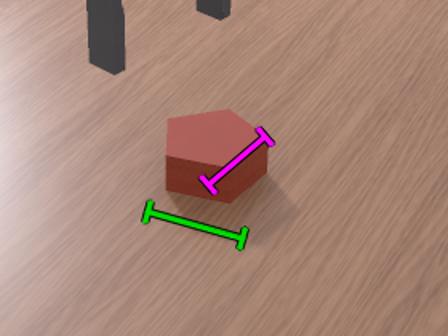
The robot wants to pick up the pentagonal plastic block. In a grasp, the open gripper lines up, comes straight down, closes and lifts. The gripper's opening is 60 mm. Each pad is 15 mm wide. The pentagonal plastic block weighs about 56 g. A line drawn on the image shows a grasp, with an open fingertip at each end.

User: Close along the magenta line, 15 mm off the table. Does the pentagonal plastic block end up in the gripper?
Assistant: Yes.
